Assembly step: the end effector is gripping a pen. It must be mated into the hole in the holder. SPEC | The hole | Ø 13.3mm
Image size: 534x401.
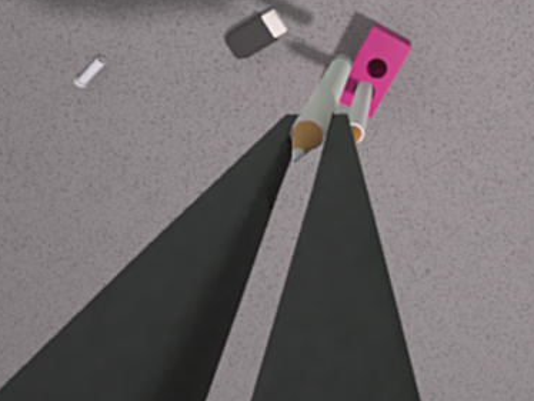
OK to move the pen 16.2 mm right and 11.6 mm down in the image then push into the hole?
Yes. It's already straight, so go ahead.
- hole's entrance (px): (376, 68)
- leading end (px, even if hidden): (342, 63)
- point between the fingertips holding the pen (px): (318, 119)
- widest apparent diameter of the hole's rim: 21 px
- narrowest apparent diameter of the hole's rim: 21 px
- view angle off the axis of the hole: 14 deg

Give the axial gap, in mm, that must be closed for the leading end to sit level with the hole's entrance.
Unclear when looking along the axis: about 23 to 49 mm. A look from the side would settle it.
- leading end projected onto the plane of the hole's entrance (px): (350, 50)
